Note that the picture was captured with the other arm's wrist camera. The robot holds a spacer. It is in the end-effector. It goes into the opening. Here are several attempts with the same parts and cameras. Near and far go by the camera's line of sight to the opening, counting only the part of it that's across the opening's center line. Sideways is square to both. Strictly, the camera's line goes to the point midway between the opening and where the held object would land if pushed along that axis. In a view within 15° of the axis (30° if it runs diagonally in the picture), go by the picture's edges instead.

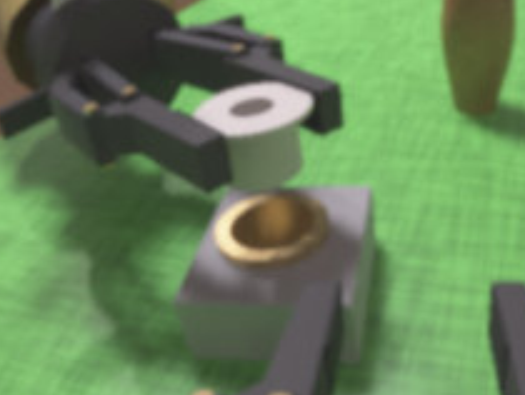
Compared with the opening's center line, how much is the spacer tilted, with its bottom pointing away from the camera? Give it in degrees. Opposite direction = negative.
0.0
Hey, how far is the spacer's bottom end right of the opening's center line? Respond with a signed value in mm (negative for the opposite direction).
0
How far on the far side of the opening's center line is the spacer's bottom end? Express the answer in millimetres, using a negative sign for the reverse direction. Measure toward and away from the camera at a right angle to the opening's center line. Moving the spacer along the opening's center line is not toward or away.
0
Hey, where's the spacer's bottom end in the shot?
[261, 168]
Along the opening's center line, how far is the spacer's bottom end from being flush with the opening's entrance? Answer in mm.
22 mm

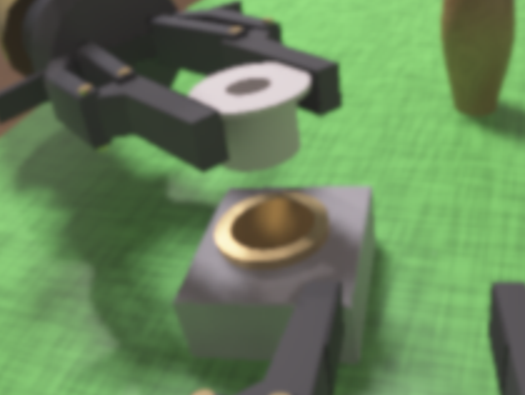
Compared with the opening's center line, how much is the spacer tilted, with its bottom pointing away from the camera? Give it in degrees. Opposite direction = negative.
0.0
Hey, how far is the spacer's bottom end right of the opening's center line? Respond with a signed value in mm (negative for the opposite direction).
0
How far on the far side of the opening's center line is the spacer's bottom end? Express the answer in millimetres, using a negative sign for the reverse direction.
0
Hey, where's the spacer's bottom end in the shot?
[258, 149]
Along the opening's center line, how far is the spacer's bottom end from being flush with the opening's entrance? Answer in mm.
29 mm

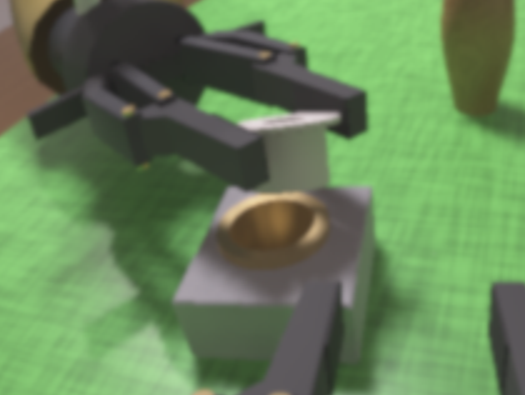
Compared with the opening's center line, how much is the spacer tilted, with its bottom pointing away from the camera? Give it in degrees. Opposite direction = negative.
-19.5
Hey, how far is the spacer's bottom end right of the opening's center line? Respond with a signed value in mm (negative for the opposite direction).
9
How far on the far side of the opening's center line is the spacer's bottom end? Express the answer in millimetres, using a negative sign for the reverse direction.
3
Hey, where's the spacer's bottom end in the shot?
[290, 184]
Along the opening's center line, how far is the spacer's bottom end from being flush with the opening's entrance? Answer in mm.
12 mm

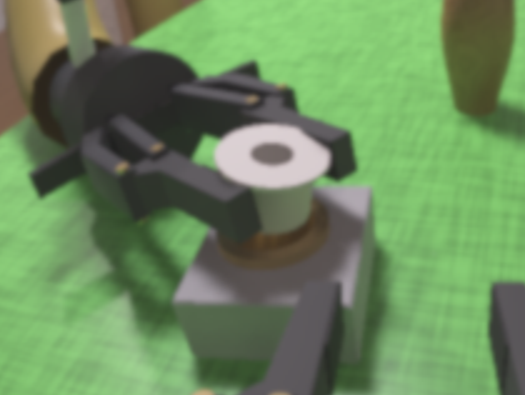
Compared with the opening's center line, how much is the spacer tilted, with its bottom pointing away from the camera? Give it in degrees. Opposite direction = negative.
5.5
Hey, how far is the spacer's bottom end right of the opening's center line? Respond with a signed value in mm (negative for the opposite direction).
0
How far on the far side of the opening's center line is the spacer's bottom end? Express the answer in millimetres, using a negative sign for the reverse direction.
3
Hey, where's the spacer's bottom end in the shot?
[270, 208]
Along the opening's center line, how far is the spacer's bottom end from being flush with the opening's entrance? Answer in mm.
5 mm

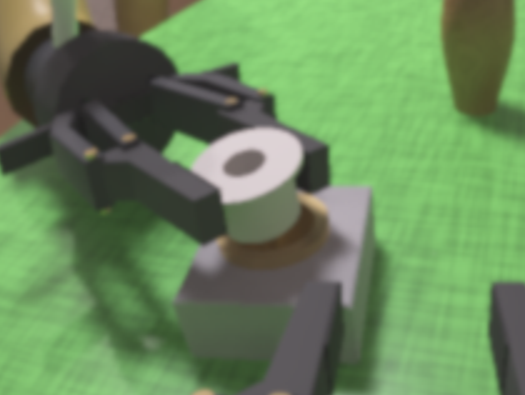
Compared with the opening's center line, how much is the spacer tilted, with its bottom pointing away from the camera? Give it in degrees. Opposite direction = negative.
6.5
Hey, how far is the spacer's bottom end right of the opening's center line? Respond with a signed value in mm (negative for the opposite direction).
-3
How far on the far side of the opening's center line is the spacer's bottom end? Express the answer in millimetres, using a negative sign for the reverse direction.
0
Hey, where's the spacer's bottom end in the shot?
[261, 213]
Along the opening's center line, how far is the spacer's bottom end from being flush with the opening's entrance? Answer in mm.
5 mm

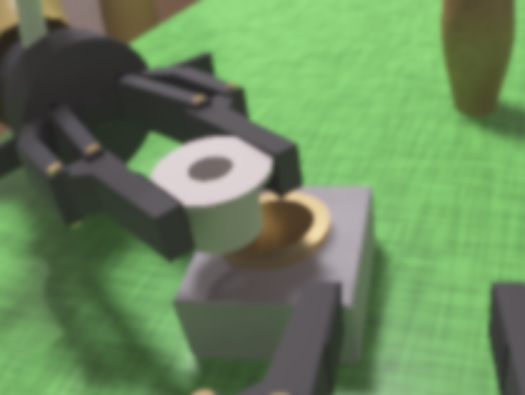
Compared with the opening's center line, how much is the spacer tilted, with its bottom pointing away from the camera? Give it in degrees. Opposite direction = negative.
3.4
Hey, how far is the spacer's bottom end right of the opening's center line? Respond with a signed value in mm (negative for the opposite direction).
-17
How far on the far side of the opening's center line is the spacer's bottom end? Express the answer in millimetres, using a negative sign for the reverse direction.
-9
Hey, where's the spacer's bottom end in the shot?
[221, 226]
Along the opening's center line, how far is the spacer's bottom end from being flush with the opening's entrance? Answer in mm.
10 mm

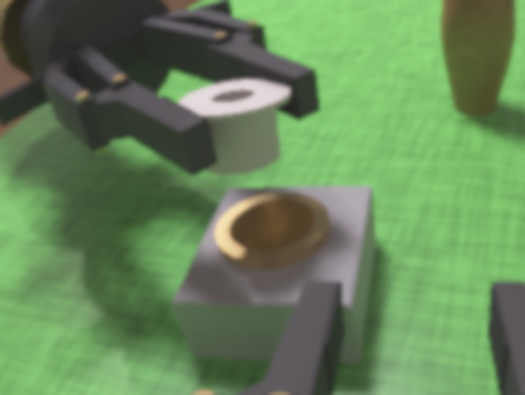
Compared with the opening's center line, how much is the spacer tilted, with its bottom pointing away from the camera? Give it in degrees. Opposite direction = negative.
-5.7
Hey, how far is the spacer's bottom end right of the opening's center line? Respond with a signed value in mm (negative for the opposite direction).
-6
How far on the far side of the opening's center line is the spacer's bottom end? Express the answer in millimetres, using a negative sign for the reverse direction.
10
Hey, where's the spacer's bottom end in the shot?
[241, 158]
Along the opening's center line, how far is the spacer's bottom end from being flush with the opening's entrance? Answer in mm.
22 mm

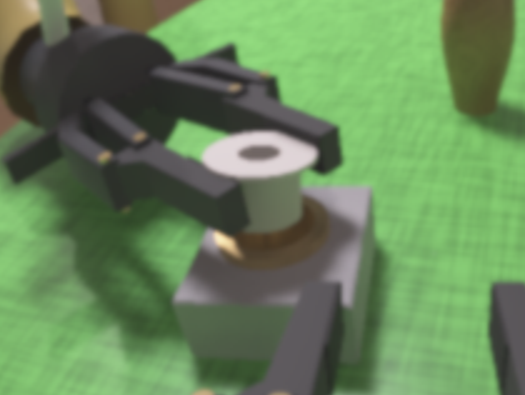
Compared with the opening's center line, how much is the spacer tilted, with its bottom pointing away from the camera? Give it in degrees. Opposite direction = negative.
-4.7
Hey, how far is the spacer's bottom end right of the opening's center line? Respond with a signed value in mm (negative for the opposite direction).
-3
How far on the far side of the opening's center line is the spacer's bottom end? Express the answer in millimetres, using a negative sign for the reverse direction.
1
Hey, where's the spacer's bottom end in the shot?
[261, 212]
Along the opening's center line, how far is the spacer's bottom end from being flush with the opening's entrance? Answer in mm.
5 mm
